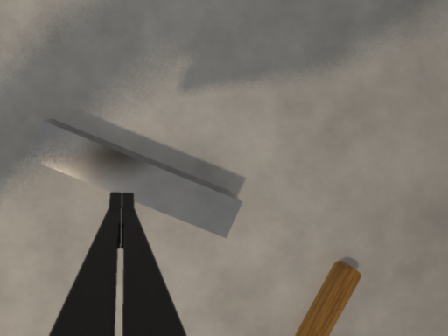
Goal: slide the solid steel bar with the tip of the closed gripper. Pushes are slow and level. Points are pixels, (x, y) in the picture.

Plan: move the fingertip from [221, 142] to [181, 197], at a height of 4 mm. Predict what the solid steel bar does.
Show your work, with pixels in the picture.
In the picture, it goes mostly down.
The center of mass is at [134, 175].
The push's line passes right of the center of mass.
Pushing down, right of the center of mass, turns it clockwise.
Answer: It slides, and turns clockwise by about 20° (seen from above).
